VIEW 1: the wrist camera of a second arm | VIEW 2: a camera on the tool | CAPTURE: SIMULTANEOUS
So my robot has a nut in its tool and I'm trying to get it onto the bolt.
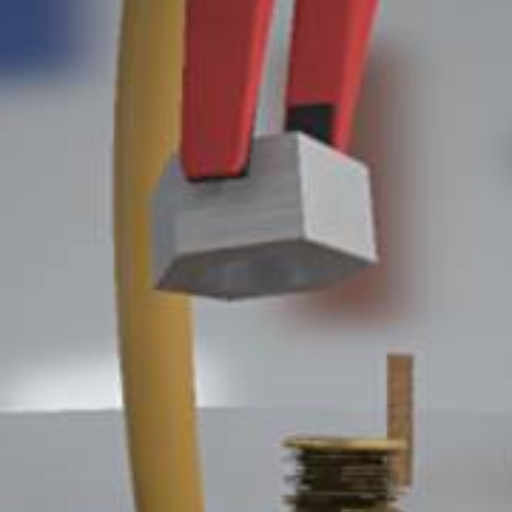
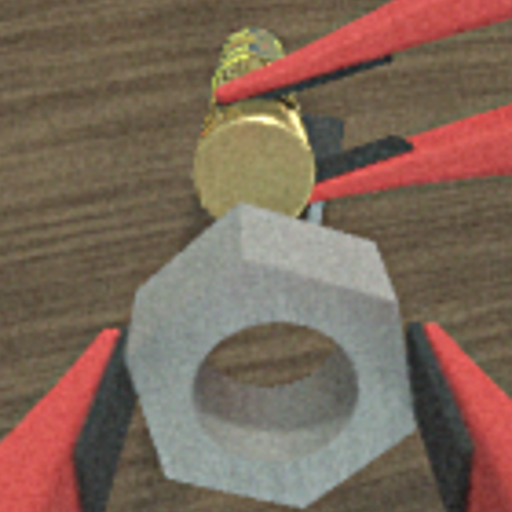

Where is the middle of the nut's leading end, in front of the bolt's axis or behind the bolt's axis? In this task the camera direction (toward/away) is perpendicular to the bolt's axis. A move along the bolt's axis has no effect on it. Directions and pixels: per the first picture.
Behind

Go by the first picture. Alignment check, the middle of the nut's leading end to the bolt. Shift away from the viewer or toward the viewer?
Toward

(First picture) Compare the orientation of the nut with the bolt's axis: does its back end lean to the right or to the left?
Left

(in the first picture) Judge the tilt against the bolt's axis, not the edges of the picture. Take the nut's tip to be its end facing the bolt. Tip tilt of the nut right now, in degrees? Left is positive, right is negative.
-6°
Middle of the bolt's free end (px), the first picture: x=344, y=438
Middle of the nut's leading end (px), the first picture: x=261, y=274
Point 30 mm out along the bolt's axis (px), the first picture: x=347, y=281
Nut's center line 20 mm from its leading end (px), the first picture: x=255, y=181
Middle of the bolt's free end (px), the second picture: x=254, y=176
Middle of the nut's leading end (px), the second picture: x=268, y=325
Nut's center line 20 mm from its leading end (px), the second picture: x=275, y=394
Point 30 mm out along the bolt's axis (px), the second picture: x=255, y=224
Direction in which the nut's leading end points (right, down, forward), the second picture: [-0.08, -0.50, 0.86]
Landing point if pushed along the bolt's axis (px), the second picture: x=265, y=258
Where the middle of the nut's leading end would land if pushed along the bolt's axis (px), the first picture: x=257, y=438
